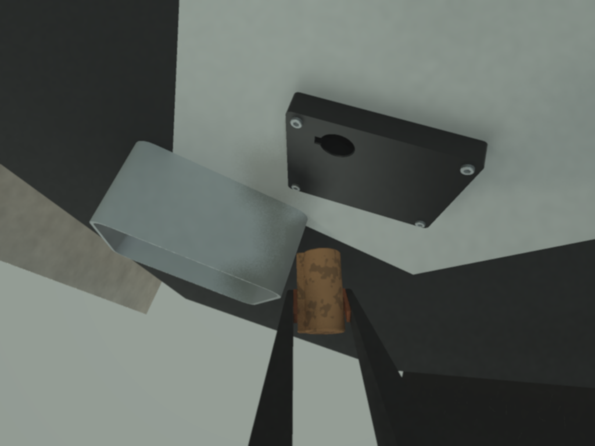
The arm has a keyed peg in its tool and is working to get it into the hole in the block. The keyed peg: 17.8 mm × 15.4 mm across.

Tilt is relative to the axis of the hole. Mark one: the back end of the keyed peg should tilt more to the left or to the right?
left
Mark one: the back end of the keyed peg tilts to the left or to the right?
right
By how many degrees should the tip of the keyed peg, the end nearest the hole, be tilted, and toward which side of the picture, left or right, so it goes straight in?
19° to the right
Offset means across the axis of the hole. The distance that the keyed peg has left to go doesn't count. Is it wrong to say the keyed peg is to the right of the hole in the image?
No
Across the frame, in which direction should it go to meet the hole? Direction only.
left
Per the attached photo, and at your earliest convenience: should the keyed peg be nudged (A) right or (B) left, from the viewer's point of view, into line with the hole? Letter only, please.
B
